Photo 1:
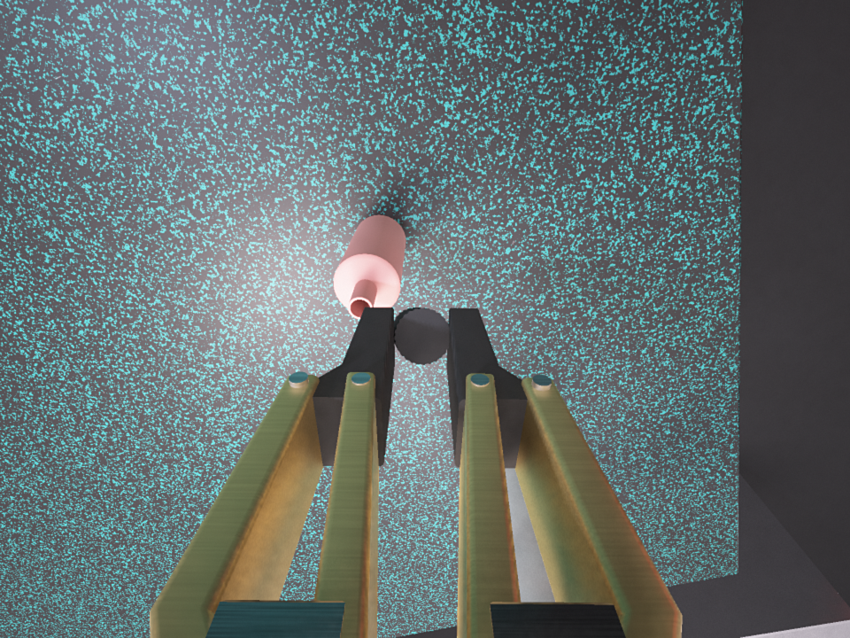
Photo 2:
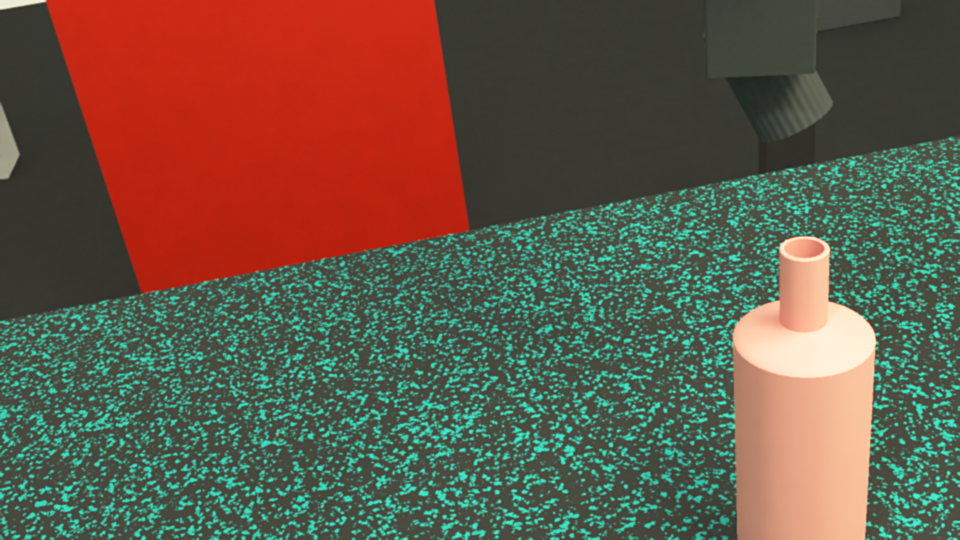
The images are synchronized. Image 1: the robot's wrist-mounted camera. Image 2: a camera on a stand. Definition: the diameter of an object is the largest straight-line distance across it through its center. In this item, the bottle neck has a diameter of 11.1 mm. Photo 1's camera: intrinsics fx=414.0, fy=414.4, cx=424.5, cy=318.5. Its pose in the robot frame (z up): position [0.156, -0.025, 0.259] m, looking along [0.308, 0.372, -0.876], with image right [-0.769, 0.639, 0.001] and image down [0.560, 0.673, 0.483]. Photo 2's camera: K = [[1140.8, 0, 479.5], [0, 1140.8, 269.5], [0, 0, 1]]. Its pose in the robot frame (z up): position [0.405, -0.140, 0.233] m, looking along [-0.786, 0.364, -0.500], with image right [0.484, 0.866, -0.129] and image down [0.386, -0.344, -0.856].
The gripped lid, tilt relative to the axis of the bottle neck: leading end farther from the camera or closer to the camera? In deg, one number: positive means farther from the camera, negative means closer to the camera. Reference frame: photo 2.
-6
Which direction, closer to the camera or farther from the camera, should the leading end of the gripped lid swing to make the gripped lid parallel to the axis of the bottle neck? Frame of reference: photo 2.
Farther
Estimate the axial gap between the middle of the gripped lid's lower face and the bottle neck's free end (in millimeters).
21 mm
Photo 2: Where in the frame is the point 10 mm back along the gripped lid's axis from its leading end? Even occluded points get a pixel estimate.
(776,85)
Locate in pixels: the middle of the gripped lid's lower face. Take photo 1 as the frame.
(414,330)
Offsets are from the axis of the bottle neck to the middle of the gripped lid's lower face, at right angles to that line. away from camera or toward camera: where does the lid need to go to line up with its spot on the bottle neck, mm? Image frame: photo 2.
toward camera, 25 mm
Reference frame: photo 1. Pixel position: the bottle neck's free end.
(360,308)
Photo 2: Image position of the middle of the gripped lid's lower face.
(795,120)
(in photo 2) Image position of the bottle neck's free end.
(804,248)
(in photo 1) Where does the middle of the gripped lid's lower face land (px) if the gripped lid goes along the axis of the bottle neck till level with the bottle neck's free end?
(415,306)
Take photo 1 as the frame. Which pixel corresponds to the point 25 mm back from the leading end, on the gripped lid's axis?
(421,335)
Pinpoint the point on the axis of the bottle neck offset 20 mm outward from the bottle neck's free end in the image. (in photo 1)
(353,331)
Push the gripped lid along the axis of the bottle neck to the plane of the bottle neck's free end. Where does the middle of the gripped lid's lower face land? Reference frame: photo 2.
(795,198)
